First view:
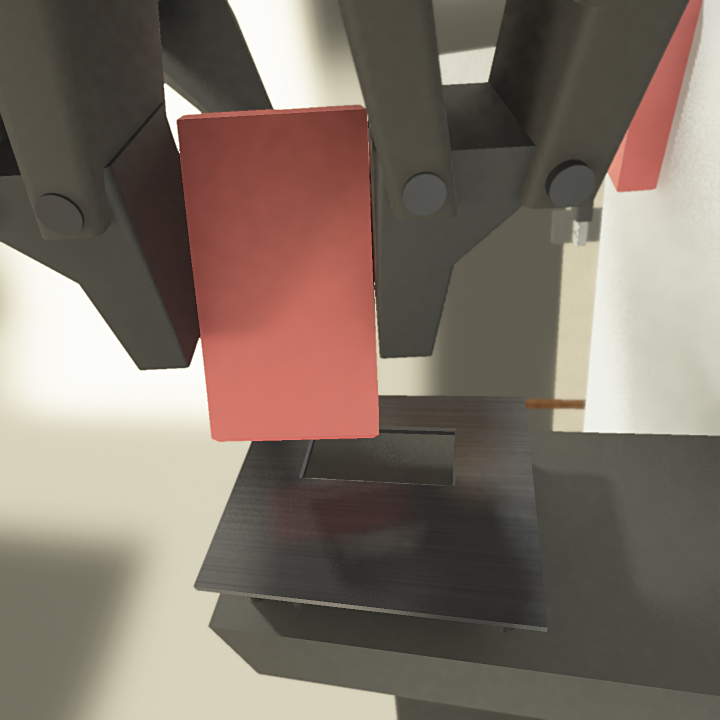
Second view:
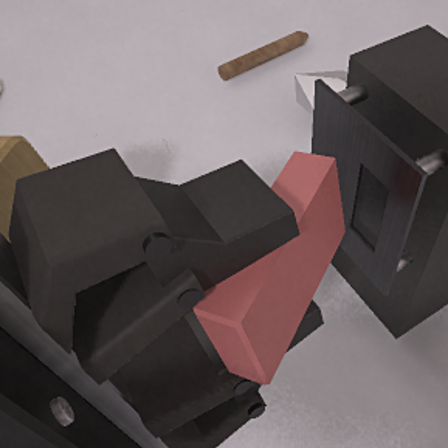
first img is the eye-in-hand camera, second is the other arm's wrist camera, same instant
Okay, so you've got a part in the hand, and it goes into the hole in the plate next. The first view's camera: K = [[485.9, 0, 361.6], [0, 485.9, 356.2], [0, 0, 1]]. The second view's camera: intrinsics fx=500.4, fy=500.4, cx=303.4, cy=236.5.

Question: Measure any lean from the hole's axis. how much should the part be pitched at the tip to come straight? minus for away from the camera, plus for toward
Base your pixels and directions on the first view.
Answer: -29°
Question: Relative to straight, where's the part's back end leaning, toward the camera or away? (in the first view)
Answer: It's leaning away from the camera.
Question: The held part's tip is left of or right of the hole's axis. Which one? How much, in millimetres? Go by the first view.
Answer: 12.5 mm left
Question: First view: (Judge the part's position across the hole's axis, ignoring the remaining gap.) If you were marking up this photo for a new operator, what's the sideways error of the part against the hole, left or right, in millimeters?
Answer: Left, 12.5 mm
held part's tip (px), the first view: x=300, y=429
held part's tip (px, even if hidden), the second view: x=322, y=191
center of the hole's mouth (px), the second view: x=366, y=210
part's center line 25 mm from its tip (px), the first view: x=289, y=285
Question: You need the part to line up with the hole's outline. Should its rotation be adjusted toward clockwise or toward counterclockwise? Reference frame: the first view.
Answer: It should be adjusted toward clockwise.
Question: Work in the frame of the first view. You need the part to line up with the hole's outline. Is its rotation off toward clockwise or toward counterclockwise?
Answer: It's off toward counterclockwise.
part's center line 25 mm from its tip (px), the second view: x=283, y=262
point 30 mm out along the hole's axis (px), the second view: x=280, y=257
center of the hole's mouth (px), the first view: x=378, y=452
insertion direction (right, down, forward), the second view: [0.82, -0.44, 0.36]
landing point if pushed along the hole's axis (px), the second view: x=360, y=172
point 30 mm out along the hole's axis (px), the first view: x=351, y=336
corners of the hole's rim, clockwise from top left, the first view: x=316, y=426, x=454, y=430, x=452, y=484, x=301, y=476
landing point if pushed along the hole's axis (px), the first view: x=317, y=472
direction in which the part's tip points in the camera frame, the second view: [0.41, -0.73, 0.55]
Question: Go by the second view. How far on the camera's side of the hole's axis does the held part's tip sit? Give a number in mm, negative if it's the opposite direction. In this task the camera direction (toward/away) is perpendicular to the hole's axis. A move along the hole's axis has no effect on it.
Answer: 6.9
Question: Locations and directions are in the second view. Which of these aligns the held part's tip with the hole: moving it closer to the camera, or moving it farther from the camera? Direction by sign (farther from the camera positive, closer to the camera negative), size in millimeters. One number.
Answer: 6.9
